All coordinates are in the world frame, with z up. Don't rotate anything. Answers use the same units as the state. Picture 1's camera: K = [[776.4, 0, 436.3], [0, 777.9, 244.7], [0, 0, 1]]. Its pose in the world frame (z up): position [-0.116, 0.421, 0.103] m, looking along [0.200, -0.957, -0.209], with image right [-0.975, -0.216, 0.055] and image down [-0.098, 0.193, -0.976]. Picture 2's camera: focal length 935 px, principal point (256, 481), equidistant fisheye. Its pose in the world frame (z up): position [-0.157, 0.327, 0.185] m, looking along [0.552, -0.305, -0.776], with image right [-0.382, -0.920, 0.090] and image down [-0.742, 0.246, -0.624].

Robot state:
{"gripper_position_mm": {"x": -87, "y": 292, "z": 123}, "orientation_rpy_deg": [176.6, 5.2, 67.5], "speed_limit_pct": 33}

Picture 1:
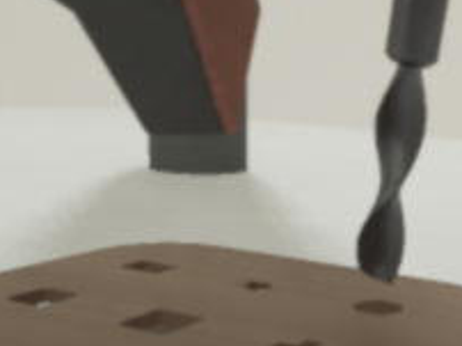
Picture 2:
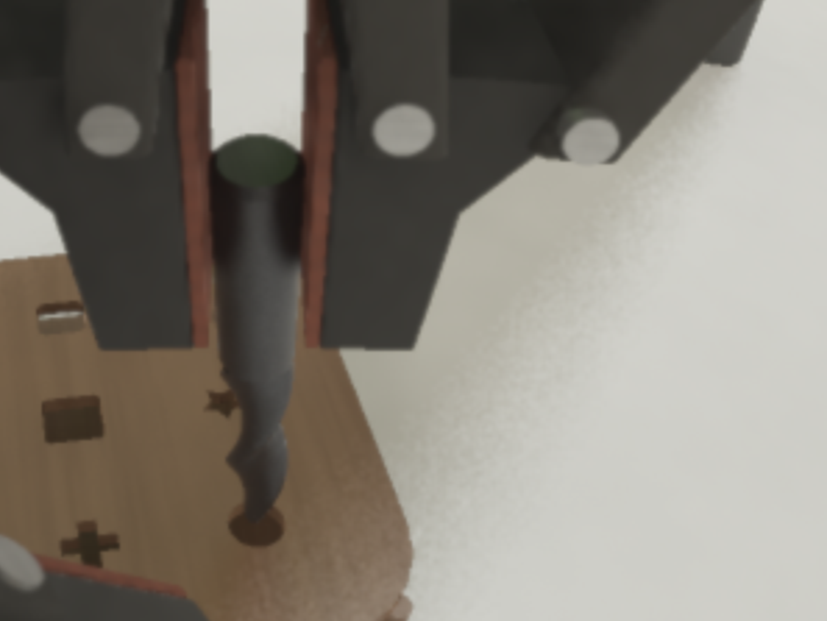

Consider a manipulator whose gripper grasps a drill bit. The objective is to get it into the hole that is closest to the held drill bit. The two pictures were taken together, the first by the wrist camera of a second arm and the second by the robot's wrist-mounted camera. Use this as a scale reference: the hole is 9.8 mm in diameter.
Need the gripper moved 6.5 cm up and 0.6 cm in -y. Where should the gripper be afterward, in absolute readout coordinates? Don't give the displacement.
{"x": -87, "y": 286, "z": 188}
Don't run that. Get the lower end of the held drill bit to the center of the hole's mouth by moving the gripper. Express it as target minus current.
{"x": -1, "y": 0, "z": -7}
